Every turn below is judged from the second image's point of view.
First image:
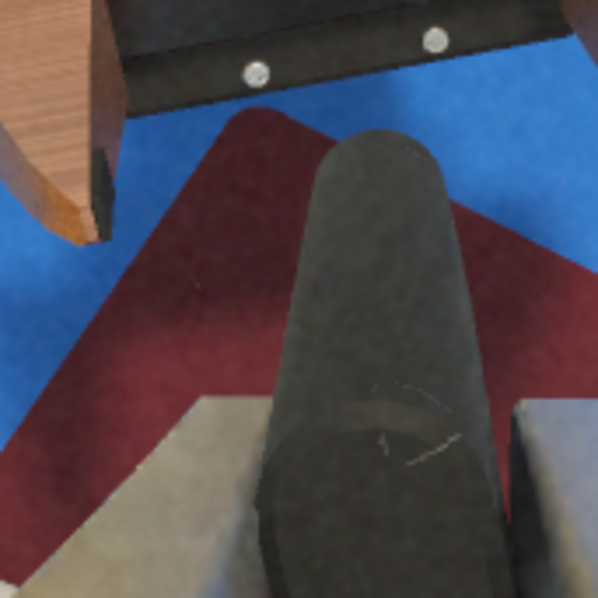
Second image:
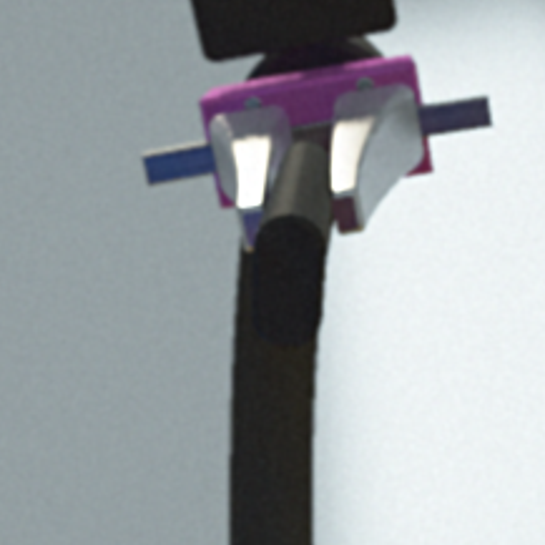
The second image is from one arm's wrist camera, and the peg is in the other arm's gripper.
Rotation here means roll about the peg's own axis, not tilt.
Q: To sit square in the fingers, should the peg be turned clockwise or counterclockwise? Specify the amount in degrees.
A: Counterclockwise, 13°
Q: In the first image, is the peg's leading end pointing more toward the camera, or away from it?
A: Away
